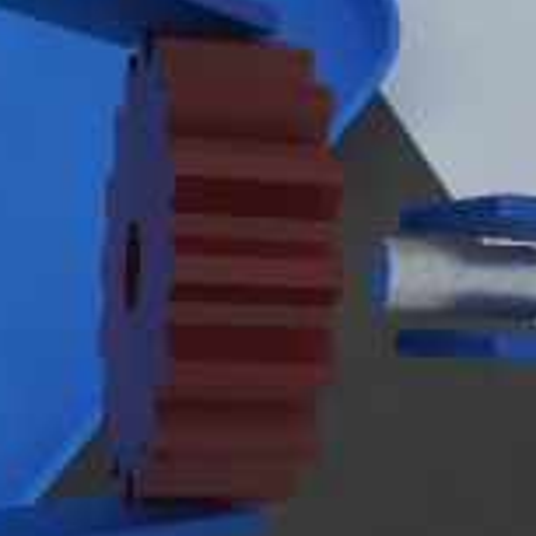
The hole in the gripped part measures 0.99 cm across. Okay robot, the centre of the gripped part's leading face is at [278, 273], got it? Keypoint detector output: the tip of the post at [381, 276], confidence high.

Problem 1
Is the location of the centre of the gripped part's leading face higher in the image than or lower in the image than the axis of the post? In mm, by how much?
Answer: lower, 0.2 mm
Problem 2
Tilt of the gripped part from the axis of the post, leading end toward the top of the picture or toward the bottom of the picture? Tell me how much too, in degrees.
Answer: 0°
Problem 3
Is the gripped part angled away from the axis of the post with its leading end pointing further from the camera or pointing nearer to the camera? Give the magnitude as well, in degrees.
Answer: further, 6°
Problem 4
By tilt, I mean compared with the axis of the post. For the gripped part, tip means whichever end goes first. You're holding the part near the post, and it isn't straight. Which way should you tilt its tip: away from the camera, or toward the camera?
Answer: toward
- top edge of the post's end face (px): [383, 238]
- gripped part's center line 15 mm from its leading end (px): [138, 266]
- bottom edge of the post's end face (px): [379, 313]
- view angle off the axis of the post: 77°
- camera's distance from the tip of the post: 15.9 cm
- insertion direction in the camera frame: [0.97, 0.04, 0.22]
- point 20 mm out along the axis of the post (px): [197, 267]
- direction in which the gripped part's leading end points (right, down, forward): [0.95, 0.04, 0.32]
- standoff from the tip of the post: 11.3 mm
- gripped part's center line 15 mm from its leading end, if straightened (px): [137, 266]
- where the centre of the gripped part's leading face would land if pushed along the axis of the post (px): [381, 277]
